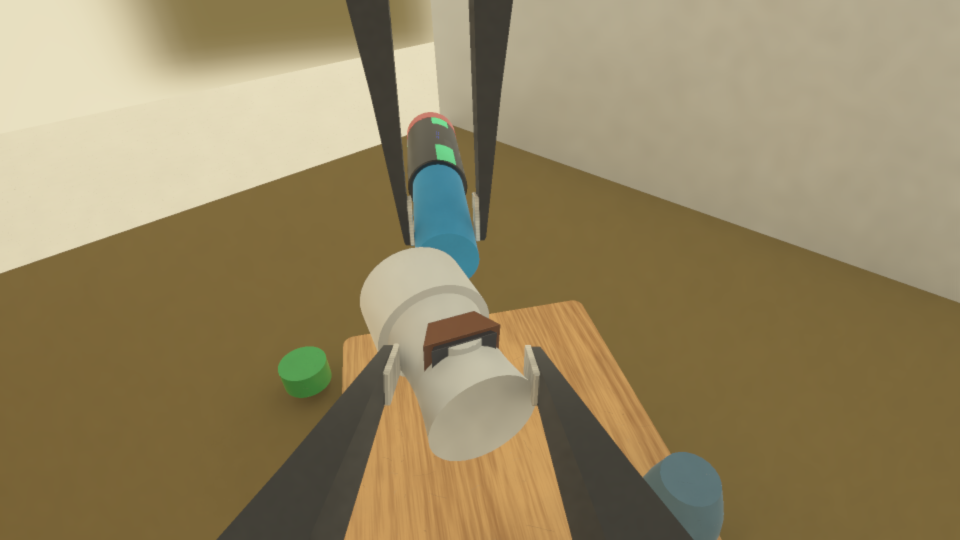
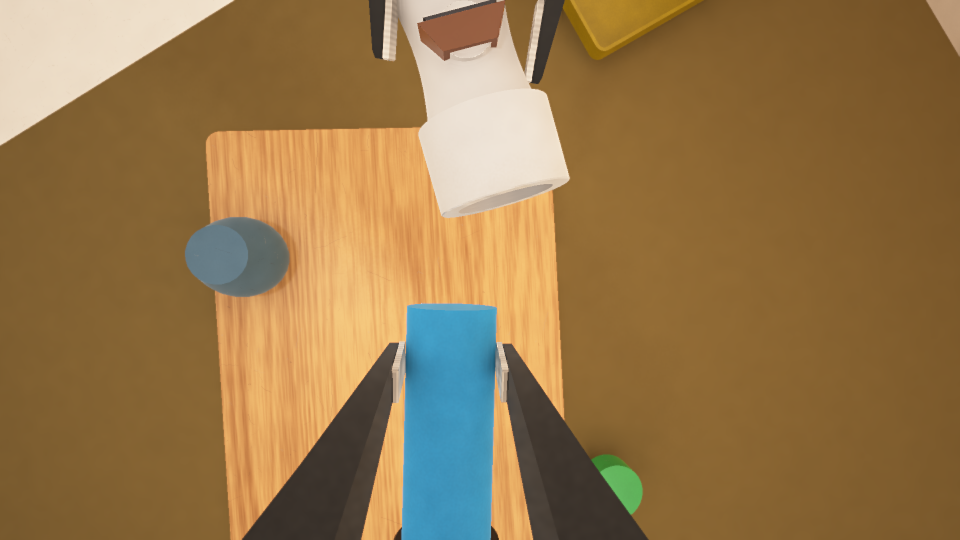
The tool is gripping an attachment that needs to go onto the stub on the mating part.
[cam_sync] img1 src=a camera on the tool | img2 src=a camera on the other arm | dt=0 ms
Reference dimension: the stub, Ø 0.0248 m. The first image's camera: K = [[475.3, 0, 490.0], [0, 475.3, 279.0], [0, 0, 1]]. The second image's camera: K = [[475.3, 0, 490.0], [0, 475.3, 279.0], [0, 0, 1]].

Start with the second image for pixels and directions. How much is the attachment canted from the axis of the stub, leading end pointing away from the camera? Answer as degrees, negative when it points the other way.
1
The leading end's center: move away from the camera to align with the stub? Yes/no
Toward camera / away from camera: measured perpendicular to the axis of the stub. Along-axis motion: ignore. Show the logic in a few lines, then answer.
The second image: leading end at (505, 199), stub at (452, 306)
The first image: leading end at (413, 292), stub at (447, 261)
Let g be the gap along the axis, d the offset away from the second image's camera, and s the offset to the right in the second image
s ≈ 13.5 mm
In the second image it looks 28.2 mm out along the axis: 1.0 g + 0.08 d = 28.2
In the first image it looks 8.8 mm out along the axis: 0.56 g + 0.82 d - 0.1 s = 8.8
Solving: g = 28.8 mm, d = -7.3 mm
Answer: Yes
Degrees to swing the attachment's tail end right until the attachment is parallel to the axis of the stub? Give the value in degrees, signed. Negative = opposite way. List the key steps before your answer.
Leading end at (505, 199)
50 mm back along its center line: (452, 10)
If it were straight, that would be at (510, 5)
The difference has a component of 57.9 px left
At about 3.89 px/mm, that's 57.9 / 3.89 = 14.9 mm
Its tail end leans asin(14.9 / 50) = 17° that way, so its leading end points right
Answer: 17
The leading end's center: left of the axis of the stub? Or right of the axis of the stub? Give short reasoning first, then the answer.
Leading end at (505, 199), stub at (452, 306)
Gap along the axis ≈ 28.9 mm
Pushed straight on, it lands at (502, 310)
Its miss has a component of 50.3 px right
Scale that way ≈ 3.72 px/mm
Offset = 50.3 / 3.72 = 13.5 mm
Answer: Right
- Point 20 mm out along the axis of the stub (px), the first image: (451, 292)
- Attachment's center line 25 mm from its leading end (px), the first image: (440, 341)
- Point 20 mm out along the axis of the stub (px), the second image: (454, 234)
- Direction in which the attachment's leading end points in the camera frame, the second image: [0.27, 0.96, 0.04]
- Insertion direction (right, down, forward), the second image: [-0.03, 1.00, 0.02]
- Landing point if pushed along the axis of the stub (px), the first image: (411, 245)
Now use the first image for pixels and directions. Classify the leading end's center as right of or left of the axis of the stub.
Left
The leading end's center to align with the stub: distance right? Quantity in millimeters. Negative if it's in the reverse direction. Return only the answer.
13.1
